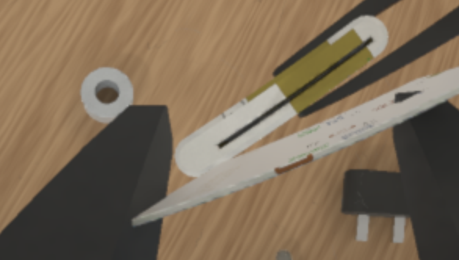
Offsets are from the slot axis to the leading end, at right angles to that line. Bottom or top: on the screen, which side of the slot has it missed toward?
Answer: bottom
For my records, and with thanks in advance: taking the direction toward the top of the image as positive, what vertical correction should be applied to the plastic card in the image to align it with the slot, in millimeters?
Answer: +8 mm
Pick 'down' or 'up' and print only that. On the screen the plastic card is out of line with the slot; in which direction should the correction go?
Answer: up
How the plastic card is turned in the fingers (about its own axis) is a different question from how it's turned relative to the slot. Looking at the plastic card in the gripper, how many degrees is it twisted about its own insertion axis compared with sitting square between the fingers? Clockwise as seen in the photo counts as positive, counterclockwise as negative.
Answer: -20°
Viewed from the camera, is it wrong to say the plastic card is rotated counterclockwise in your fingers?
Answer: No
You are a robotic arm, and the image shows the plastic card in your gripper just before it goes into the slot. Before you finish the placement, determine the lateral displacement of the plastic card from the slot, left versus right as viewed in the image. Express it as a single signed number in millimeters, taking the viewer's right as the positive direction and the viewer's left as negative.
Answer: +7 mm
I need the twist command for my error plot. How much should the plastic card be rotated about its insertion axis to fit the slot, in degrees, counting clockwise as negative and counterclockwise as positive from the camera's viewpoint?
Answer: 12°
